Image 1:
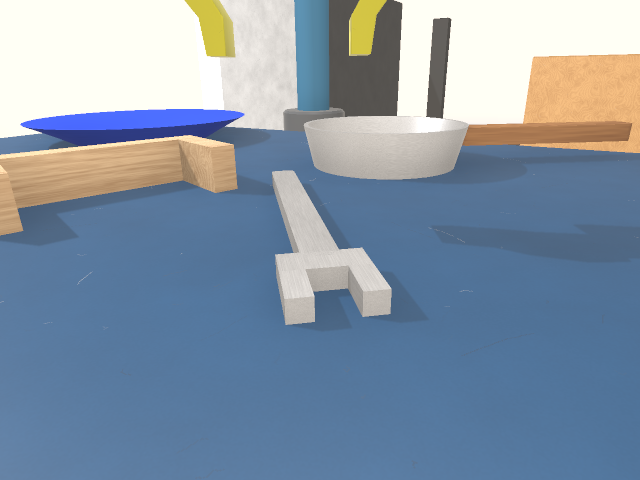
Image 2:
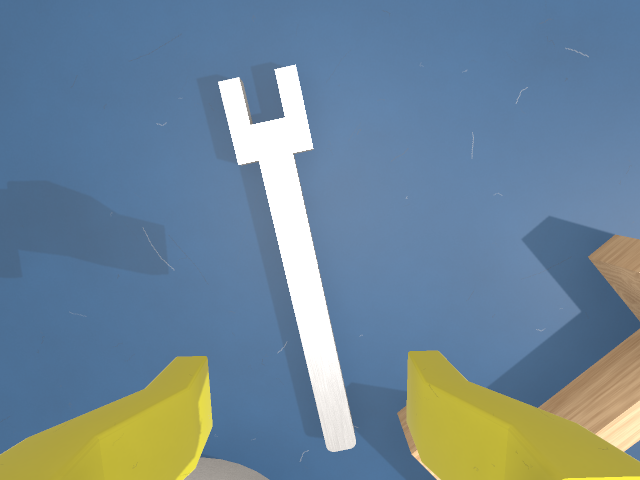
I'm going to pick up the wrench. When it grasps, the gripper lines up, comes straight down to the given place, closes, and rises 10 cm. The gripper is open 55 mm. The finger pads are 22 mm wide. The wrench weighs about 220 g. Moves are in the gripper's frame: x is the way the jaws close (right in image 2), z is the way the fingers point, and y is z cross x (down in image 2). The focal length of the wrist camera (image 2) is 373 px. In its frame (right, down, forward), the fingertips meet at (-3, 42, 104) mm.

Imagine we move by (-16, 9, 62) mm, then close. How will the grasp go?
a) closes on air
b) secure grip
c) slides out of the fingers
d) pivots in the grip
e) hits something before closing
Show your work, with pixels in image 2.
Open fingertips: (213, 331) and (336, 328)
Their height above the table: 17 mm
Way in: clear.
Between the pads: nothing. They close 8 mm short of it.
Answer: a

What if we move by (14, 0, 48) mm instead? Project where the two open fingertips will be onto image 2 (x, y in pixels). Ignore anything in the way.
(276, 323) and (411, 320)

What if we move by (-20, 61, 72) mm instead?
(217, 423) and (328, 420)
